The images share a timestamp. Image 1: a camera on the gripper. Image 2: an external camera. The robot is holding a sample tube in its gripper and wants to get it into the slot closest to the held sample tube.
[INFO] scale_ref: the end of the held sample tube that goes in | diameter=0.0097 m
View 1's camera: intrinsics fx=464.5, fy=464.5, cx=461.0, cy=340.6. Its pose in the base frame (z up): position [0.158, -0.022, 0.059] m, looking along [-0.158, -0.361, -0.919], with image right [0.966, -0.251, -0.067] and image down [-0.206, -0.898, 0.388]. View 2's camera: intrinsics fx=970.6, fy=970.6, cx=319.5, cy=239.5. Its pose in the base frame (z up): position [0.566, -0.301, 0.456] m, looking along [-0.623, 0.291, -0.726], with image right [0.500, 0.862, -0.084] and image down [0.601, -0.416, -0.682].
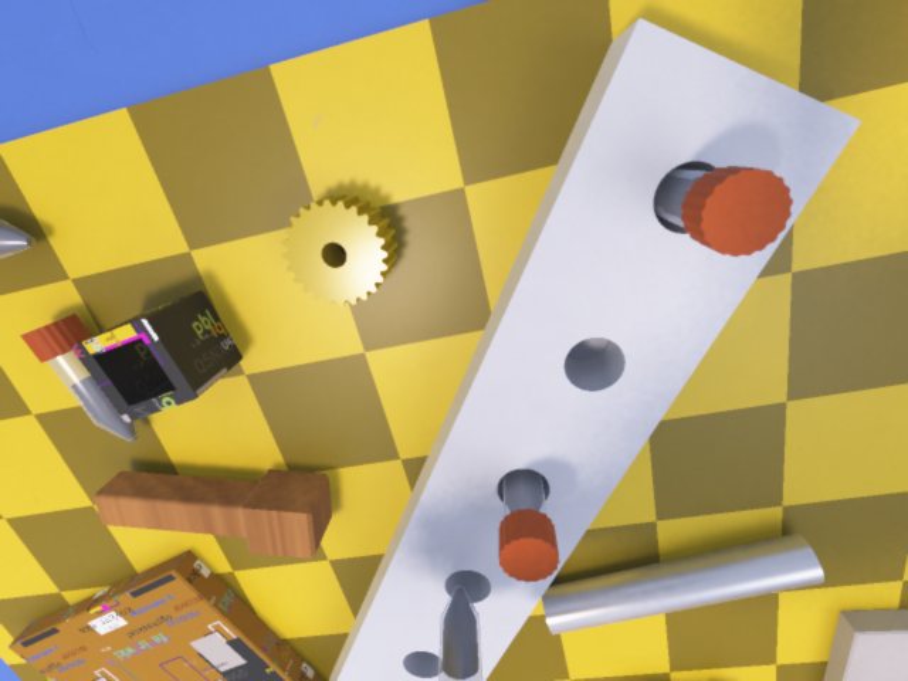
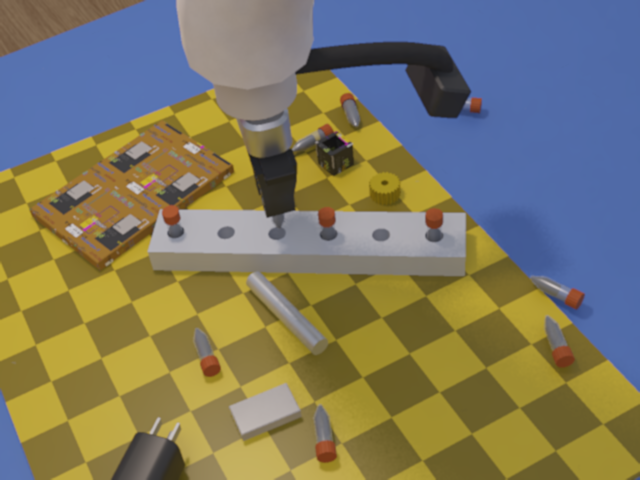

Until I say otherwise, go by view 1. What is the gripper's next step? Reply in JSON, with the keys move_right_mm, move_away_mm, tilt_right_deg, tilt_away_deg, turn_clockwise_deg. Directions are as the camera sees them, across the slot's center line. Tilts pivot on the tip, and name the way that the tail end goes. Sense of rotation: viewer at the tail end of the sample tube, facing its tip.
{"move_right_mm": 2.2, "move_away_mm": 2.5, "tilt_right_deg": -5, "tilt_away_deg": 1, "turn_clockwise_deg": 0}
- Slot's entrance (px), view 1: [467, 587]
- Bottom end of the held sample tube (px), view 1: [459, 587]
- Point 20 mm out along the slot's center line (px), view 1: [463, 662]
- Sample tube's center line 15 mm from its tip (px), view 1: [460, 643]
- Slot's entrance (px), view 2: [277, 233]
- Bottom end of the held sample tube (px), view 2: [279, 227]
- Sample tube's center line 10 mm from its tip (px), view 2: [278, 218]
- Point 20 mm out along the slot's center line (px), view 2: [273, 213]
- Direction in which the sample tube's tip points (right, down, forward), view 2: [0.05, 0.62, 0.78]
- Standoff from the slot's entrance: 2.5 mm
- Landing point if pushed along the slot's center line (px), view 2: [279, 230]
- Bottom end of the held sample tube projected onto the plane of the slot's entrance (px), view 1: [460, 579]
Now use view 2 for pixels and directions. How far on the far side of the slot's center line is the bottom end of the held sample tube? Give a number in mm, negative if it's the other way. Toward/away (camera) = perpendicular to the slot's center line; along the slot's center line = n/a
2.4
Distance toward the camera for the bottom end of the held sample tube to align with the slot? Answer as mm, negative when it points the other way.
2.4
